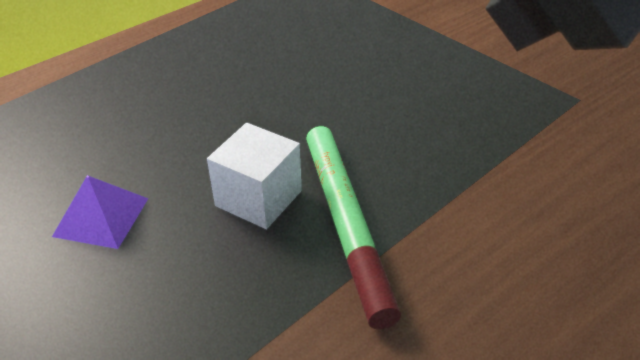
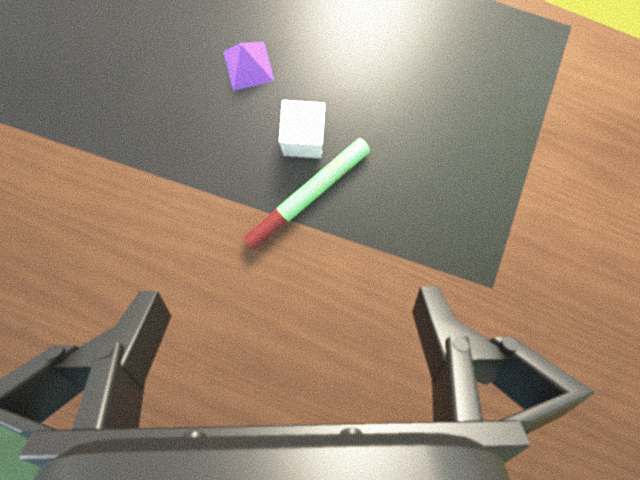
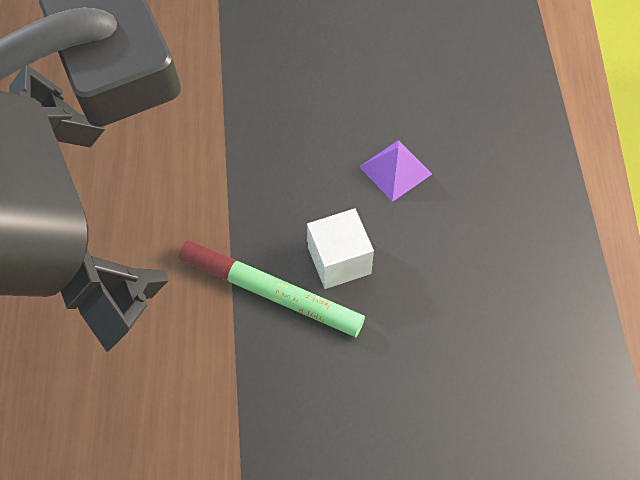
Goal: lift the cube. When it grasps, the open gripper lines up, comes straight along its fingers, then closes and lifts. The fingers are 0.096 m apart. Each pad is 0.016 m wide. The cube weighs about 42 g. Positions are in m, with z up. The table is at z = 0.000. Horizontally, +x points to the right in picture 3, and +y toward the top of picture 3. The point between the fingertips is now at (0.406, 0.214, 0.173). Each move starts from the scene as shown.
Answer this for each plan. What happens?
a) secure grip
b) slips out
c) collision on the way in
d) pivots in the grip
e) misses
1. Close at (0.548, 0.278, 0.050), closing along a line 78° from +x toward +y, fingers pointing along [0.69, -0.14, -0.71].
e
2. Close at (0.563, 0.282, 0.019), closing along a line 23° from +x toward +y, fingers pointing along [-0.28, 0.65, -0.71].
c
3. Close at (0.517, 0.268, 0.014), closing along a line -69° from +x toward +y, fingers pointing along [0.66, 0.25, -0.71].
c
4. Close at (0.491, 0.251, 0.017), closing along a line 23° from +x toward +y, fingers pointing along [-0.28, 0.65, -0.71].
c
